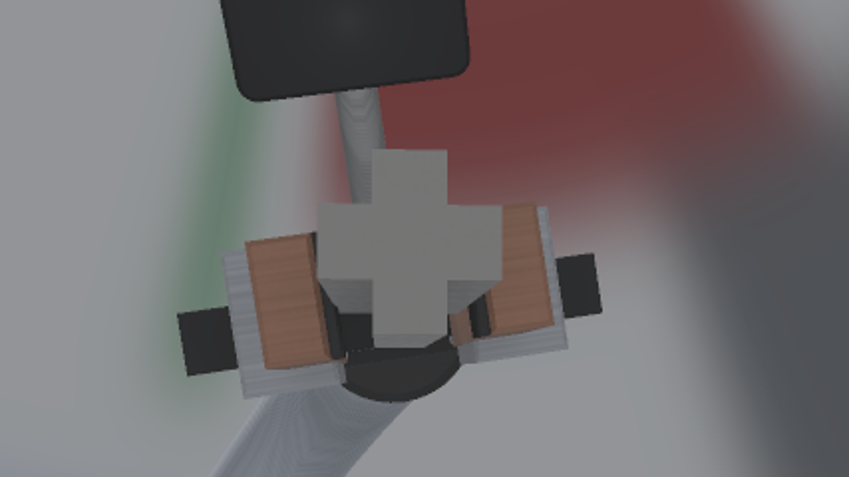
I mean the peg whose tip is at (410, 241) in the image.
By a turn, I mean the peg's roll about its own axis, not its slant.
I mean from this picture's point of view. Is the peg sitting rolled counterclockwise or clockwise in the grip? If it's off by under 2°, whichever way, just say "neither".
clockwise

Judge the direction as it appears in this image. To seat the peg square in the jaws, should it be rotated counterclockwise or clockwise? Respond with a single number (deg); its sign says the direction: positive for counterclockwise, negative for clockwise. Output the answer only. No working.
9

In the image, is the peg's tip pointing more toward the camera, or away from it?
toward

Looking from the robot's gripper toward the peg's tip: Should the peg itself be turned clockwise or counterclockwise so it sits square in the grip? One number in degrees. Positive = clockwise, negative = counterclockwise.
9

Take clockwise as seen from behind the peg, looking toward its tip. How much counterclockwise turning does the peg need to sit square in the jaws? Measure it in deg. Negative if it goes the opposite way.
-9
